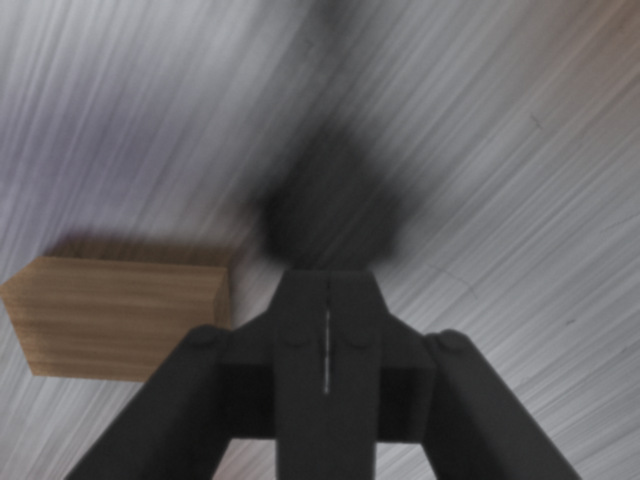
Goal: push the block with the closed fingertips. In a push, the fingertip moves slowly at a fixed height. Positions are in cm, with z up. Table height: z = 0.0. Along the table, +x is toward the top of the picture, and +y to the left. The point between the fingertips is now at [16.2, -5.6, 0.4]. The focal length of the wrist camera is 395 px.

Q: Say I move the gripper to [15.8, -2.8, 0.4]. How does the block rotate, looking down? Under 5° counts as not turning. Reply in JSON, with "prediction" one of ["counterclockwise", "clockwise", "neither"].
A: {"prediction": "neither"}
